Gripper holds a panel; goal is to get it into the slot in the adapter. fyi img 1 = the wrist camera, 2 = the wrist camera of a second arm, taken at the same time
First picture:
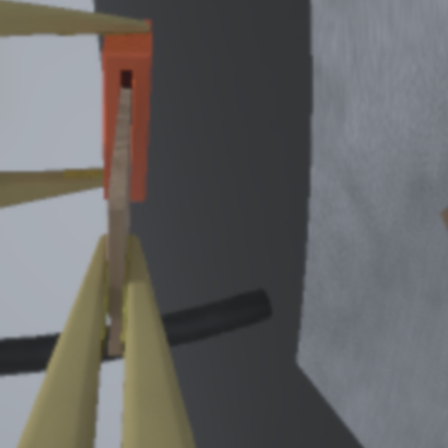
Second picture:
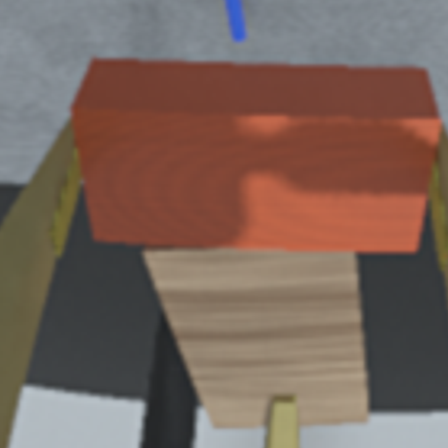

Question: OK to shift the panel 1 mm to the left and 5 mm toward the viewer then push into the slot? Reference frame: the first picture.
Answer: No. Swing the panel's back end 8.5 degrees away from the viewer, pivoting on its tip. Then make that move, and guide it straight in.

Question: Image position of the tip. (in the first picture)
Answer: (125, 147)

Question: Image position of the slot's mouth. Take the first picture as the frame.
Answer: (125, 127)

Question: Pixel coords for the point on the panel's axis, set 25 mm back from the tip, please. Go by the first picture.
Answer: (123, 177)

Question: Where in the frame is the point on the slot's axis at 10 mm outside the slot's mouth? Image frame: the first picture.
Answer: (124, 140)

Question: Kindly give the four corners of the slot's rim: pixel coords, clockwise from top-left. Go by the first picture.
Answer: (120, 70), (133, 70), (130, 178), (119, 177)

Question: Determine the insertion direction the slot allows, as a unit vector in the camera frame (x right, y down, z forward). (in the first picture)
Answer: [0.02, -0.59, 0.80]

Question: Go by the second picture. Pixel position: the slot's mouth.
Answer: (270, 223)

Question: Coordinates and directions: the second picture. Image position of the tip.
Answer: (246, 241)

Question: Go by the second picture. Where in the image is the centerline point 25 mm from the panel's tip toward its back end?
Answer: (262, 307)

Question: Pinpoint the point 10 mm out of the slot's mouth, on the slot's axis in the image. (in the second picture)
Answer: (269, 253)

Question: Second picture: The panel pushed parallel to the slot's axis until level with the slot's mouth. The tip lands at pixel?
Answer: (246, 222)

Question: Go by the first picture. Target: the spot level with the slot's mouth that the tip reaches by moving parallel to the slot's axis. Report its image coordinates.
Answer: (126, 139)
